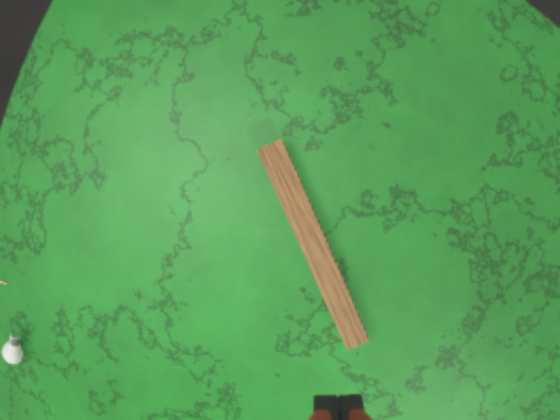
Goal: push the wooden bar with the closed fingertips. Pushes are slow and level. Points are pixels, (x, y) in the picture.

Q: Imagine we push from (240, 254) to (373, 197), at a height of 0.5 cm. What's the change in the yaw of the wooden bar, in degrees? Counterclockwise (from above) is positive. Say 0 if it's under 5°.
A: -46

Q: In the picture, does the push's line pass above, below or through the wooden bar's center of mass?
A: Above it

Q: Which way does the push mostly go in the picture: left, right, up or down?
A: right
